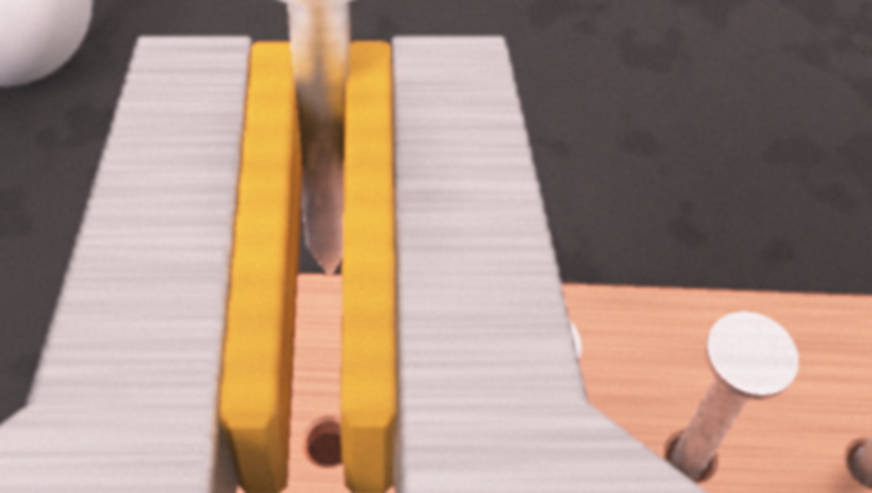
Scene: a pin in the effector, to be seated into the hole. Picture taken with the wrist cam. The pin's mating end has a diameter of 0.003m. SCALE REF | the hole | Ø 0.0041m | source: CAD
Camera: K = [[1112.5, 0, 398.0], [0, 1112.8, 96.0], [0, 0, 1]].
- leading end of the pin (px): x=329, y=272
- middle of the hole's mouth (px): x=328, y=441
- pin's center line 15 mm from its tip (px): x=324, y=142
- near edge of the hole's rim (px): x=330, y=464
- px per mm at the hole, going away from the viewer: 11.0
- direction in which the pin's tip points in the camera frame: [-0.03, 0.62, 0.79]
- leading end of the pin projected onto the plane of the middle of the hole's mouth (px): x=339, y=442
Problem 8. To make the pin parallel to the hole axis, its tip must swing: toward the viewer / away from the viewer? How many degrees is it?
0.7° toward
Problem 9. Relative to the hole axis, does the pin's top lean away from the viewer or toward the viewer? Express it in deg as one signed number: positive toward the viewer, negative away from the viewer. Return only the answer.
0.7
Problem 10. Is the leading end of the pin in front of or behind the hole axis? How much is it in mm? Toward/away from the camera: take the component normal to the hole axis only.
0.2 mm in front
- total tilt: 0.9°
